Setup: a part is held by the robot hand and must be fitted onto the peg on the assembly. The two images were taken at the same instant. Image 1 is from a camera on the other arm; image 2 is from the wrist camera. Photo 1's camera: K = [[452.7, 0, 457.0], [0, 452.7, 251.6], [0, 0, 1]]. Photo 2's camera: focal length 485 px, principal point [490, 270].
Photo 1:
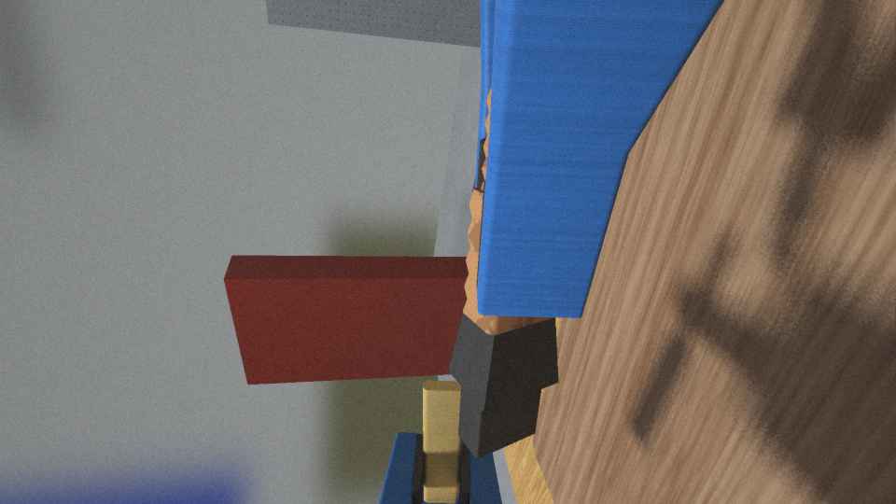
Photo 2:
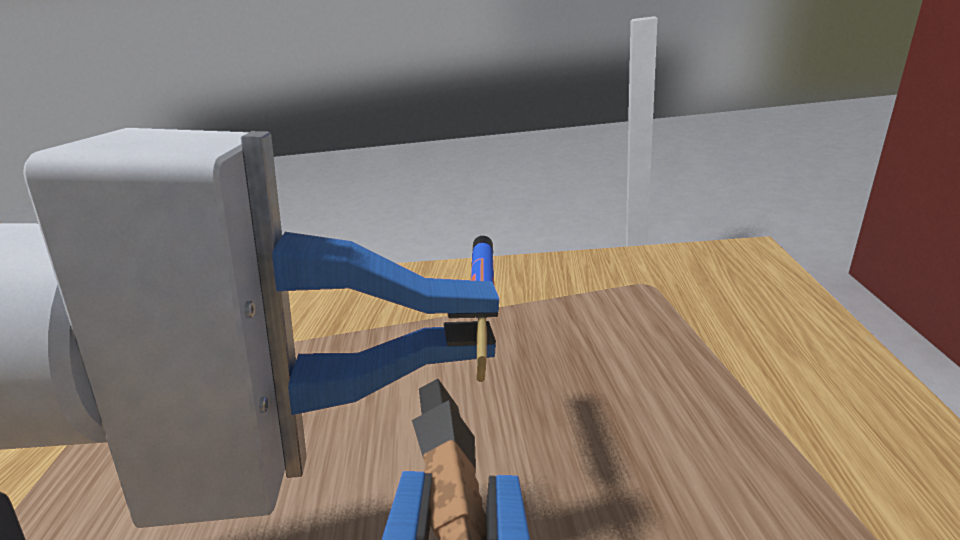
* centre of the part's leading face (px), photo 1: [496, 434]
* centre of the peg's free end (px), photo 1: [444, 385]
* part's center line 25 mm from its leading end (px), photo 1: [508, 323]
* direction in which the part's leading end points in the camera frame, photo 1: [-0.05, 0.92, 0.38]
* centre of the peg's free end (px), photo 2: [481, 369]
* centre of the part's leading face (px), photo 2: [438, 397]
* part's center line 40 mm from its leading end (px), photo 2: [456, 505]
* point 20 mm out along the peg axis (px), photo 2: [481, 412]
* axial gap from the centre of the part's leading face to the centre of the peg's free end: 1.3 mm
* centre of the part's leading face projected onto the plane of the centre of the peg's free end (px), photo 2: [439, 395]
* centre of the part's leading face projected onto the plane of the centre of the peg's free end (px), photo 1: [496, 438]
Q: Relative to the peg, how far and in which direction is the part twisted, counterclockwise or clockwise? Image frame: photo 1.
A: It's twisted 30° counterclockwise.
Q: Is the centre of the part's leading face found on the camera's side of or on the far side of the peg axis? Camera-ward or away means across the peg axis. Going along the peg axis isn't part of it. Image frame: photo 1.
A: camera's side
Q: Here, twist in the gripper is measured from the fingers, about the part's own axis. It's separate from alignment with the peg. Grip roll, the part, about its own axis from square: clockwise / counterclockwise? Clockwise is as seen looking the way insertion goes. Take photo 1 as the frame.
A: counterclockwise
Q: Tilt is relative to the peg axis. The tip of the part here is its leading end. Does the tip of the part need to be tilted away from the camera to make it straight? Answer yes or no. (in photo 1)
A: yes
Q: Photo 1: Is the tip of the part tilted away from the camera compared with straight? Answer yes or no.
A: no
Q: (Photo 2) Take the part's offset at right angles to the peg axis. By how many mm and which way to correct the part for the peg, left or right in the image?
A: 12.5 mm right
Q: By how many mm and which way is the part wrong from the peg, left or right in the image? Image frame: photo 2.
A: 12.5 mm left
